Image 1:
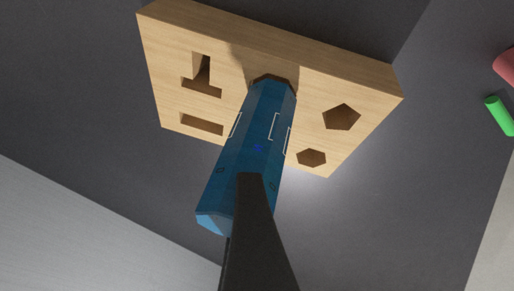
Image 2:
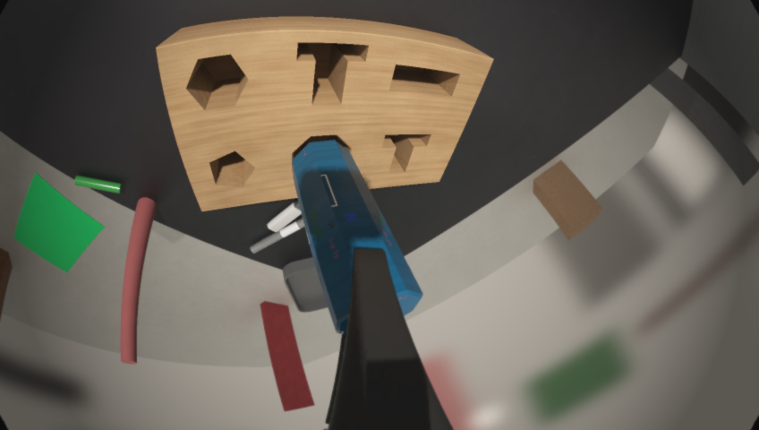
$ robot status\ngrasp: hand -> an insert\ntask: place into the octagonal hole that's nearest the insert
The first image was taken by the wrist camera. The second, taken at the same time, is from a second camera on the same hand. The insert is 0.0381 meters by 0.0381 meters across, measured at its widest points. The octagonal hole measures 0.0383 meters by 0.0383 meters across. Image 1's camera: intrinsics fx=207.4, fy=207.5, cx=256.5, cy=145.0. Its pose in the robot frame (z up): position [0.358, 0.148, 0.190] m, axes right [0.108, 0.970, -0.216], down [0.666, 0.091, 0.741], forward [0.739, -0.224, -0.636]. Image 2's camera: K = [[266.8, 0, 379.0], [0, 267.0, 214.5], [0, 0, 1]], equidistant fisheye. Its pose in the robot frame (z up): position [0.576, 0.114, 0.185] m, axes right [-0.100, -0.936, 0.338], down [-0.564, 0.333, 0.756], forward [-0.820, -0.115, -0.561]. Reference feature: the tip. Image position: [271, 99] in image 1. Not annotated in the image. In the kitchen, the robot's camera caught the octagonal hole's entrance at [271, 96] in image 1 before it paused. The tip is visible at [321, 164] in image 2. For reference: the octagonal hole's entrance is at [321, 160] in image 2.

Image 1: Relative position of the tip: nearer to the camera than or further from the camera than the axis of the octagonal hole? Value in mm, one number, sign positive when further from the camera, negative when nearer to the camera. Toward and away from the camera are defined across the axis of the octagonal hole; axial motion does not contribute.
-0.4
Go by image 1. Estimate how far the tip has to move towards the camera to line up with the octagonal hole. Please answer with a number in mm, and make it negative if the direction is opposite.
-0.4
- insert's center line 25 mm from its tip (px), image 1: [265, 120]
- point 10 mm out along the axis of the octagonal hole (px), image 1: [268, 104]
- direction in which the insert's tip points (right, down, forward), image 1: [0.24, -0.77, 0.60]
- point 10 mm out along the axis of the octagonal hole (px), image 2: [324, 170]
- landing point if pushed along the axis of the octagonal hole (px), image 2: [320, 161]
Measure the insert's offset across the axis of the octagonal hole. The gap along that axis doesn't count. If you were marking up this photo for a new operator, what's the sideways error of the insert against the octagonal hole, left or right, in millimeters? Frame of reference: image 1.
Right, 1.2 mm
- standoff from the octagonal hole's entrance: 3.6 mm
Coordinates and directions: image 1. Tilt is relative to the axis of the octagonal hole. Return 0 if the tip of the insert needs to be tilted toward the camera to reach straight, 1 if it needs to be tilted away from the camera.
1
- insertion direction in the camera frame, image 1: [0.22, -0.74, 0.64]
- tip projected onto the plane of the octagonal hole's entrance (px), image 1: [272, 96]
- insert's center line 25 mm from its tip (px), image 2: [330, 189]
